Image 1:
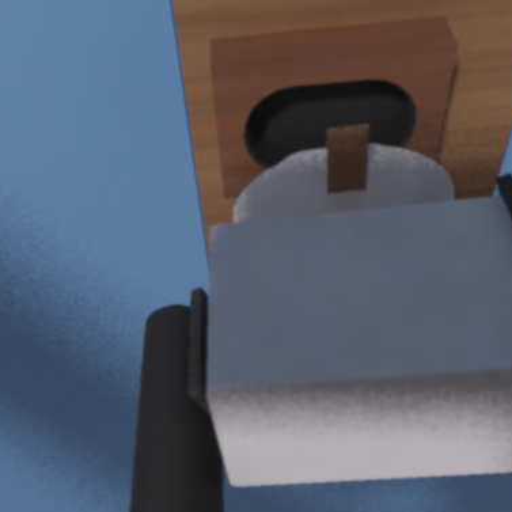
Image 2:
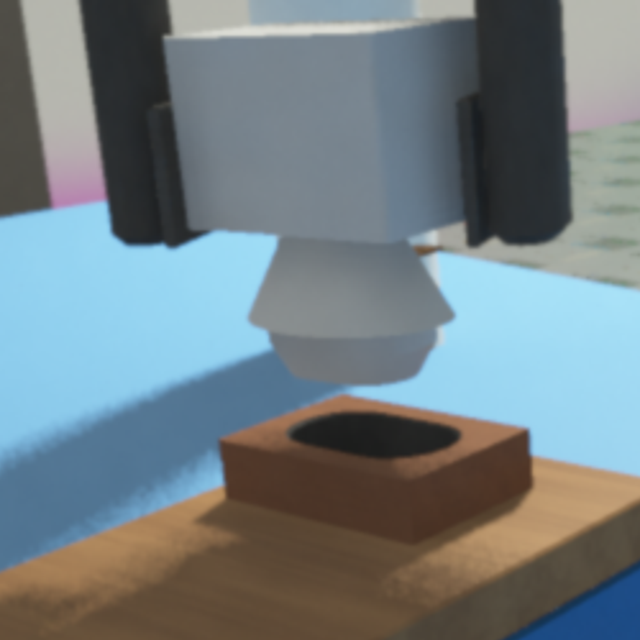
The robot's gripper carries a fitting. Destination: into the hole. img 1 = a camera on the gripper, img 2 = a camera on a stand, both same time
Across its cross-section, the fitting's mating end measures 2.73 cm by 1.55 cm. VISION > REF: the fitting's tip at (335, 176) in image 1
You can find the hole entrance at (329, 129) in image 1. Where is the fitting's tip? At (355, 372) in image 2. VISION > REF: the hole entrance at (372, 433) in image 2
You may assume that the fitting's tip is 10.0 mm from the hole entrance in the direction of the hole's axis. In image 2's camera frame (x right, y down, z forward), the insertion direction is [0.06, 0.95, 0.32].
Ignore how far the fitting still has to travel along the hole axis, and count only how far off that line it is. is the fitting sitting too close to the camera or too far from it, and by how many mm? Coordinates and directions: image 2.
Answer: too close to the camera, 1.6 mm
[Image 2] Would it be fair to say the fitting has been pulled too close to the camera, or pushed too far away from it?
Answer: pulled
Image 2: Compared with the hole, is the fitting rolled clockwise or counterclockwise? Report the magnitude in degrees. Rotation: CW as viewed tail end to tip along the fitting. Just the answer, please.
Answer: Counterclockwise, 3°
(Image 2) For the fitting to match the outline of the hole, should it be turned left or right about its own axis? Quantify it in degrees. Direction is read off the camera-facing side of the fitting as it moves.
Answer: Left, 3°
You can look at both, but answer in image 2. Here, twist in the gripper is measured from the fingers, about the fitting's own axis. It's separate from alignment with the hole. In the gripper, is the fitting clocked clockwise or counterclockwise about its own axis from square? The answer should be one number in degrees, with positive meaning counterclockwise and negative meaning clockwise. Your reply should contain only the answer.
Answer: -20
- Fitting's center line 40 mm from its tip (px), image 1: (370, 375)
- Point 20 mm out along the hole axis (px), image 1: (344, 205)
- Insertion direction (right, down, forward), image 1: [0.00, -0.77, 0.64]
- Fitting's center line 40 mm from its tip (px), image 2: (326, 90)
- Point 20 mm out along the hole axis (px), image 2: (360, 301)
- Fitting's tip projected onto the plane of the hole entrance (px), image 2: (361, 437)
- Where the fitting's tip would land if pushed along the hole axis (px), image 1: (328, 141)
